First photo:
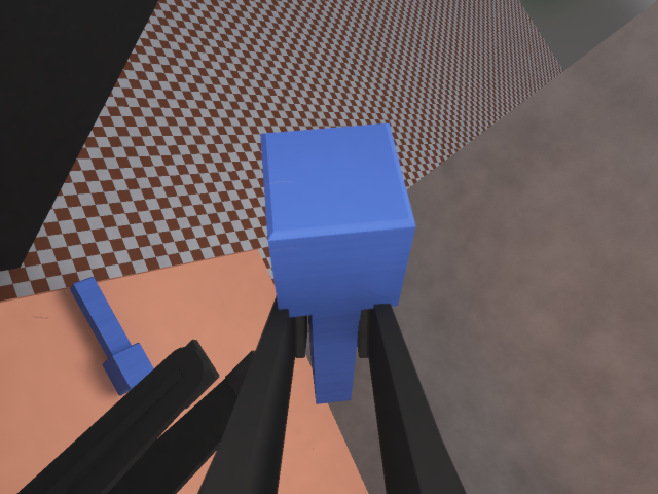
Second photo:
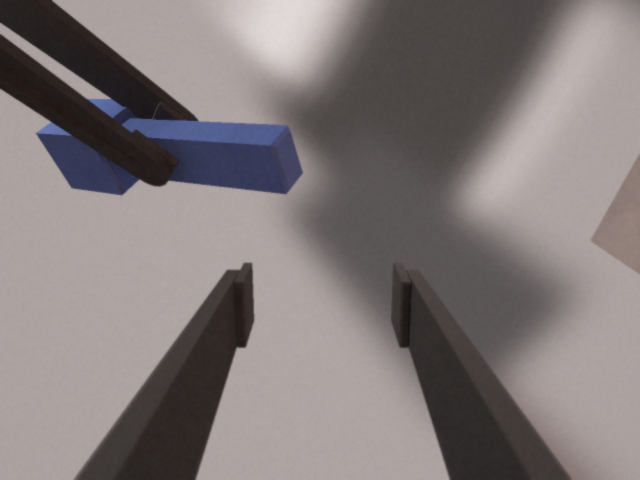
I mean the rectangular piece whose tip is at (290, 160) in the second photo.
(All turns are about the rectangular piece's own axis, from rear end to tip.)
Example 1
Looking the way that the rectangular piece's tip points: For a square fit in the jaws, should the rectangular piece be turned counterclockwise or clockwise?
clockwise

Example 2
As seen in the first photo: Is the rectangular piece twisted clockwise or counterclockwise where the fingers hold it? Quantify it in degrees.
counterclockwise, 7°

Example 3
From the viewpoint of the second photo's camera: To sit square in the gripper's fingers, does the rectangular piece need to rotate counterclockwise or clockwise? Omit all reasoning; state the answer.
counterclockwise

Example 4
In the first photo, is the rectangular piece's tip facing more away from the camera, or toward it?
away
